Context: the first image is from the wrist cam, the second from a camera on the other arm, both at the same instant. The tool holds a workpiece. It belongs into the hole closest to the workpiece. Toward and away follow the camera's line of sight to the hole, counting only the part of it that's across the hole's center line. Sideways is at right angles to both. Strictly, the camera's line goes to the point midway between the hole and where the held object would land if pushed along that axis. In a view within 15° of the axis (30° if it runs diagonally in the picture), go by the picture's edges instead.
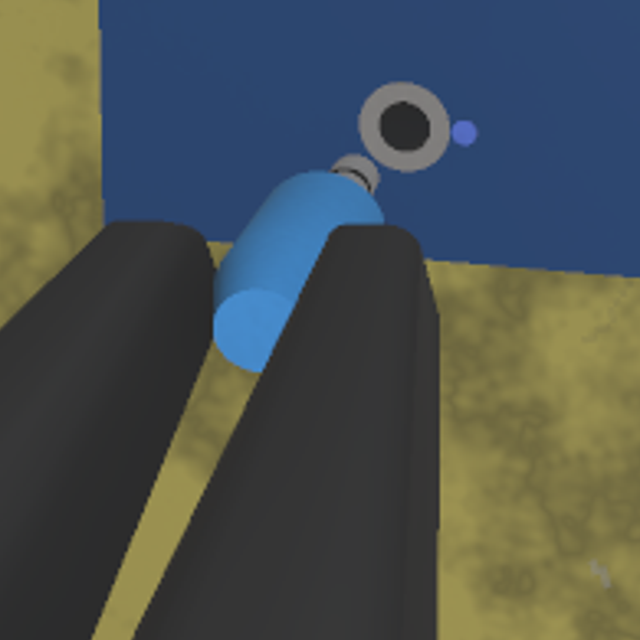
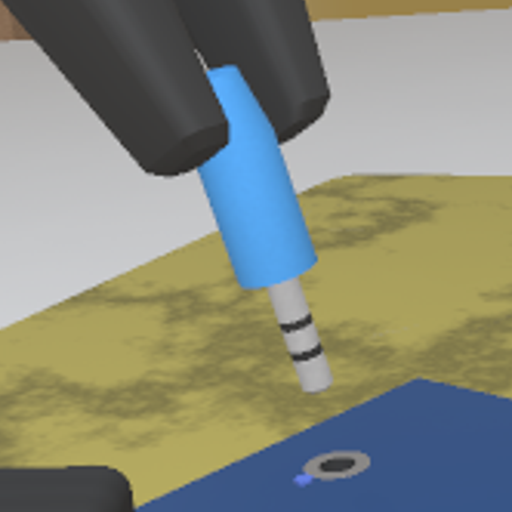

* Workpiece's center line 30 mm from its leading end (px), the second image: [227, 125]
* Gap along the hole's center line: 8 mm
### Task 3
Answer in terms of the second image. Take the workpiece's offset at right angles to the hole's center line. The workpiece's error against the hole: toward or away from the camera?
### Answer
Away
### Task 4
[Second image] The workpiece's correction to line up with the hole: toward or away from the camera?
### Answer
Toward
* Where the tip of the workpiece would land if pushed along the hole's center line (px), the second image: [328, 456]
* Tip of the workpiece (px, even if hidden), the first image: [356, 174]
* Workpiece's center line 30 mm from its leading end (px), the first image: [277, 303]
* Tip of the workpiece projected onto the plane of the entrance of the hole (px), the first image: [389, 157]
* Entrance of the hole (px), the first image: [404, 127]
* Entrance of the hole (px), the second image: [337, 465]
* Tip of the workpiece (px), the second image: [319, 388]
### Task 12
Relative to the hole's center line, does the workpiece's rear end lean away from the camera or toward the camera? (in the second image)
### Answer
Toward
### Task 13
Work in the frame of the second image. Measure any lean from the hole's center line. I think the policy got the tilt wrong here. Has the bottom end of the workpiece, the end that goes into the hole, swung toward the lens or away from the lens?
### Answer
away
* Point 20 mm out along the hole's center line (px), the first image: [316, 168]
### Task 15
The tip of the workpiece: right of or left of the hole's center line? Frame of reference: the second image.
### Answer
Left
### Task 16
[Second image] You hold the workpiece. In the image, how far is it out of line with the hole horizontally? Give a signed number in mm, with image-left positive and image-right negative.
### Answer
+1 mm
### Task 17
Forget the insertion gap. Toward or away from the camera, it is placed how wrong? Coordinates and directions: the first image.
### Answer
Too far away from the camera
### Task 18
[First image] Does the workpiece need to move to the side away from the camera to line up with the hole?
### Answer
No
